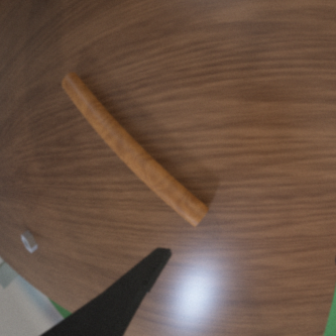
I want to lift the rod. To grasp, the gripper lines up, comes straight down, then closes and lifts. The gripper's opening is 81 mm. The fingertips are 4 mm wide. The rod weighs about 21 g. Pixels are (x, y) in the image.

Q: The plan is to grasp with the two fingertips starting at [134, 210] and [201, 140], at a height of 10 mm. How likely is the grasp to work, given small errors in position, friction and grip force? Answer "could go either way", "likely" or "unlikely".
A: could go either way
